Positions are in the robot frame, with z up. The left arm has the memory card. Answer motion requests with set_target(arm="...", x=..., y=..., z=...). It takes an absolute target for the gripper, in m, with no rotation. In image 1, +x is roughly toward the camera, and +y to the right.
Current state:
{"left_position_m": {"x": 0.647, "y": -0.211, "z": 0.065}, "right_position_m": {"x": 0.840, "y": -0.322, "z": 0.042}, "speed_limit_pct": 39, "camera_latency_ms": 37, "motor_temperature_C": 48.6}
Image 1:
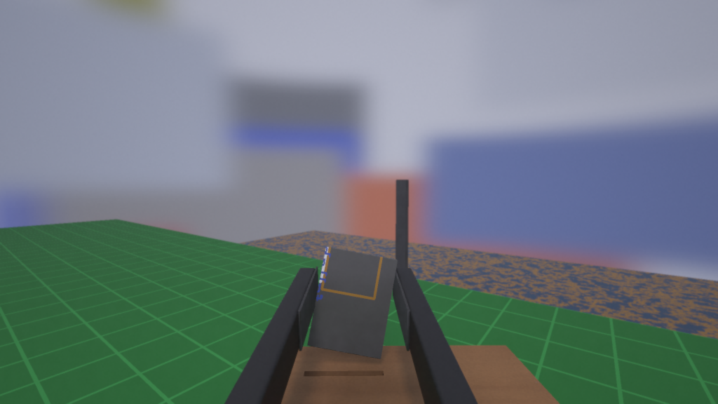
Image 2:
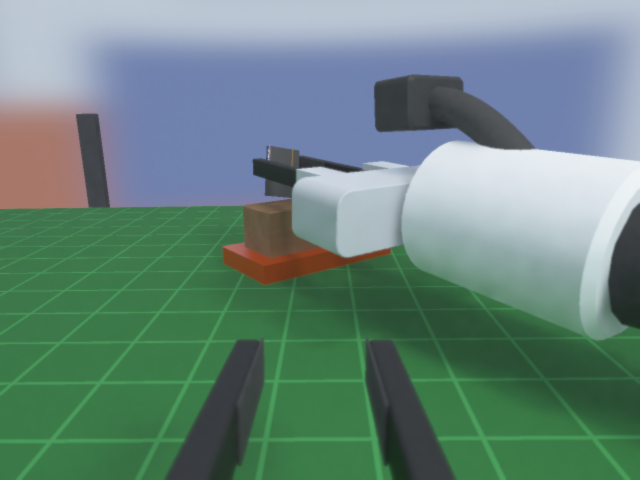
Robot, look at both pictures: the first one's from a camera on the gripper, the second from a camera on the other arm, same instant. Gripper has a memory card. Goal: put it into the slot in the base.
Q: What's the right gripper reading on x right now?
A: 0.840
